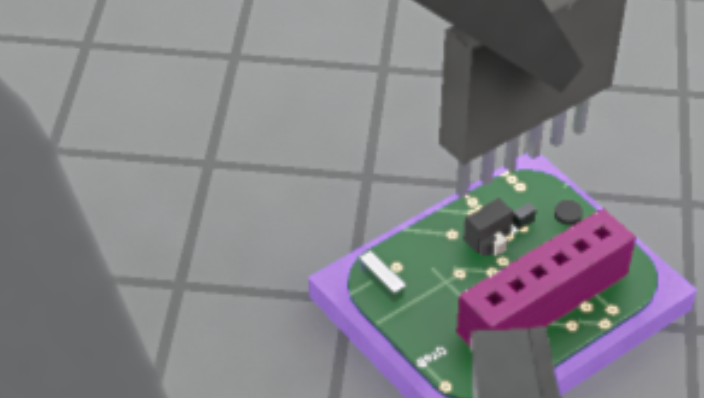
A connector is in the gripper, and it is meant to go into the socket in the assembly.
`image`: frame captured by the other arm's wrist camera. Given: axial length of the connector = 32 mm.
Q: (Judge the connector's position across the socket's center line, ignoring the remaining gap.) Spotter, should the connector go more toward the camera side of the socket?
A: Yes
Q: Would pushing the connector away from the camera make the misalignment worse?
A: Yes
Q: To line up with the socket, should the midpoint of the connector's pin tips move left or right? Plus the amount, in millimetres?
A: 7 mm right
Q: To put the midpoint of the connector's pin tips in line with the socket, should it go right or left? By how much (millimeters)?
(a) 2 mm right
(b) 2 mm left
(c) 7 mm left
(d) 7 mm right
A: d
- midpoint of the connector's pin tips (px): (521, 161)
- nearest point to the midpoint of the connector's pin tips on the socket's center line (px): (563, 172)
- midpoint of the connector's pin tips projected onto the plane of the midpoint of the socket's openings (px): (510, 253)
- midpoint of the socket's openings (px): (549, 264)
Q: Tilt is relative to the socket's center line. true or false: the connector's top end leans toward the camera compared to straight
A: false
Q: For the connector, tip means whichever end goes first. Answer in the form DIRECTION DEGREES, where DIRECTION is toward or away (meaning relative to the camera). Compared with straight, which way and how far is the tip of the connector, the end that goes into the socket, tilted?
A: toward 2
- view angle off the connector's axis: 48 deg
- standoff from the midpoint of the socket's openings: 23 mm
